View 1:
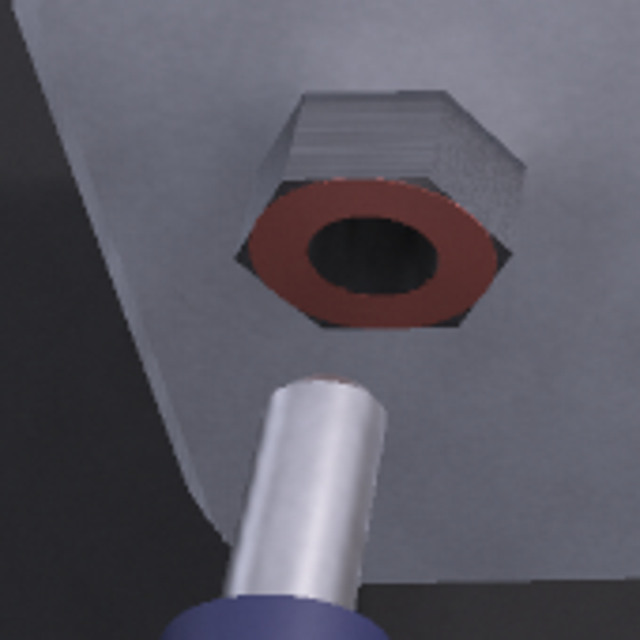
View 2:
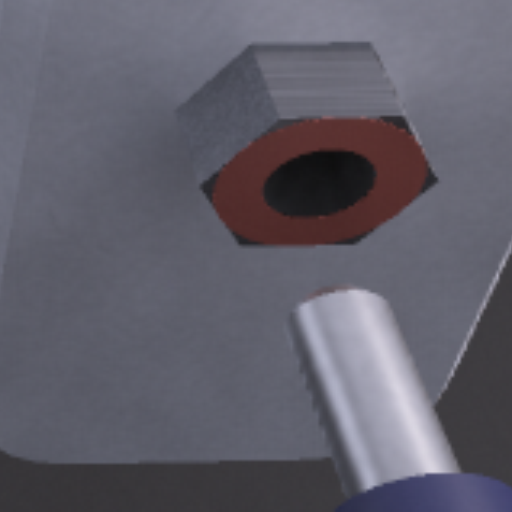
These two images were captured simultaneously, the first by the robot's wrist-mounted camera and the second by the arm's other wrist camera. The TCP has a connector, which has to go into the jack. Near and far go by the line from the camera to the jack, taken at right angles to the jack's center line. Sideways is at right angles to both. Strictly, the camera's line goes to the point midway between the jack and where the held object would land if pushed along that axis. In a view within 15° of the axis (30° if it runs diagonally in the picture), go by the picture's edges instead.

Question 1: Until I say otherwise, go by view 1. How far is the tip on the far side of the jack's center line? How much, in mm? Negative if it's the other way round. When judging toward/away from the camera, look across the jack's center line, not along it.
2
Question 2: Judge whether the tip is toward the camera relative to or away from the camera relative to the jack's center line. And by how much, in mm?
Away, 2 mm
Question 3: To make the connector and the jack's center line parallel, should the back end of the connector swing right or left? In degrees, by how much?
Left, 1.1°
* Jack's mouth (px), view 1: [373, 256]
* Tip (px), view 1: [328, 398]
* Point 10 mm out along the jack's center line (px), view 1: [331, 458]
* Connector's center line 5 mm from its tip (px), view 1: [306, 507]
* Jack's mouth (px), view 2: [319, 183]
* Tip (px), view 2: [332, 305]
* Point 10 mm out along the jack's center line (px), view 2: [388, 357]
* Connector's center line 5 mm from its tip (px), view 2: [369, 398]
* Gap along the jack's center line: 6 mm
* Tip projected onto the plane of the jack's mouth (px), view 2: [292, 201]
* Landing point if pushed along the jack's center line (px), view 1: [354, 277]
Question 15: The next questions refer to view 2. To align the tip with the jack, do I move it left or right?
Right
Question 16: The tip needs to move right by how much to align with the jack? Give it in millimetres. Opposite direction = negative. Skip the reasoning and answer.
2
